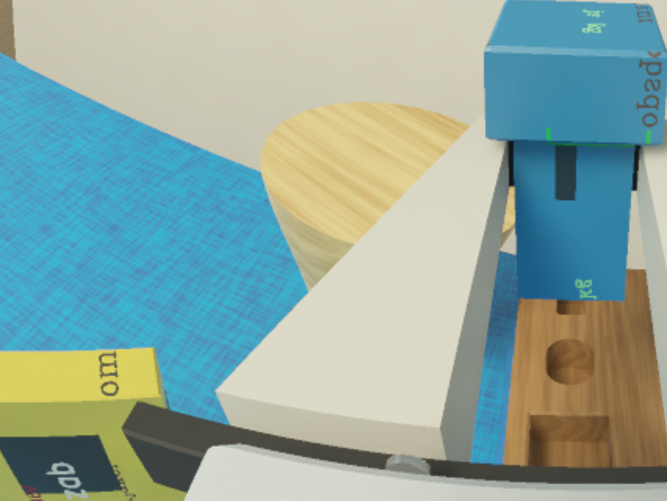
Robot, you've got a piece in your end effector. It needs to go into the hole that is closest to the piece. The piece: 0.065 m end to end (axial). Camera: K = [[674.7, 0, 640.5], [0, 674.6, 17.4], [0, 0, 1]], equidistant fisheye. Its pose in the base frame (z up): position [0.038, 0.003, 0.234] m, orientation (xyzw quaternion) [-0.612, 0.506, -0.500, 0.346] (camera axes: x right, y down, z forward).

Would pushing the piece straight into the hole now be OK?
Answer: Yes. It's lined up and straight, so guide it straight in.

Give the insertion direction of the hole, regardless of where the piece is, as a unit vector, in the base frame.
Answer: [0.01, -0.20, -0.98]

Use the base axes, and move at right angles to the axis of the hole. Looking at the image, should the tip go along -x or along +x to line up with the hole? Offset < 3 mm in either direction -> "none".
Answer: none

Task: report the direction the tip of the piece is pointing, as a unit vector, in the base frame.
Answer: [0.02, -0.20, -0.98]
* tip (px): (571, 268)
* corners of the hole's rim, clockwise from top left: (530, 412), (609, 414), (613, 475), (526, 474)
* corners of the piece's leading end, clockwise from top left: (525, 238), (618, 240), (624, 301), (517, 298)
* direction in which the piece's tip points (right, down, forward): [-0.06, 0.96, 0.29]
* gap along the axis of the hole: 73.8 mm
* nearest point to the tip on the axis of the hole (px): (570, 268)
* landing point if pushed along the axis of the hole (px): (570, 443)
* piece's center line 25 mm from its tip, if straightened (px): (573, 184)
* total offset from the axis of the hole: 0.2 mm
